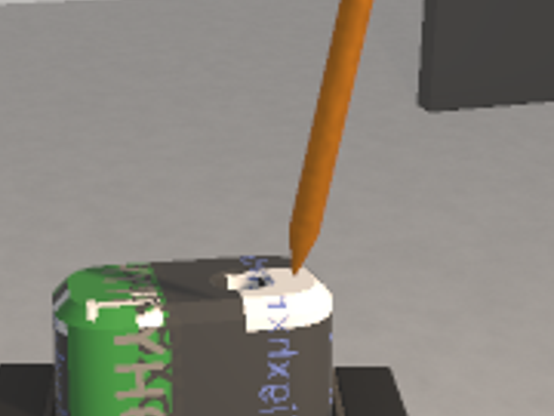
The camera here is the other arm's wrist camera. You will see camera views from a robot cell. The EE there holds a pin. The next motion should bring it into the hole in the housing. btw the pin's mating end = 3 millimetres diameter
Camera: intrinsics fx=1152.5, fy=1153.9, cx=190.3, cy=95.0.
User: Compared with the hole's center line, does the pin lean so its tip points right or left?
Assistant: Left
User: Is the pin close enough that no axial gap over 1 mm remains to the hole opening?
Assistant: No
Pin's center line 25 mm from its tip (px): (350, 26)
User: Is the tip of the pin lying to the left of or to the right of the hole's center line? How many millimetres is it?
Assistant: Right, 5 mm
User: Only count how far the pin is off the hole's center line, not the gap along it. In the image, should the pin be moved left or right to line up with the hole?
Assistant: Left
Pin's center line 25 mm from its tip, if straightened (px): (293, 18)
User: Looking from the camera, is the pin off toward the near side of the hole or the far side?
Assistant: Near side
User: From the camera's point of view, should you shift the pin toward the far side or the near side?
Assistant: The far side
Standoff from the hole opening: 4 mm
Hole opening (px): (241, 279)
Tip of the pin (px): (294, 274)
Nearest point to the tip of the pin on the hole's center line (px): (240, 241)
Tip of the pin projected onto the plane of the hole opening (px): (294, 317)
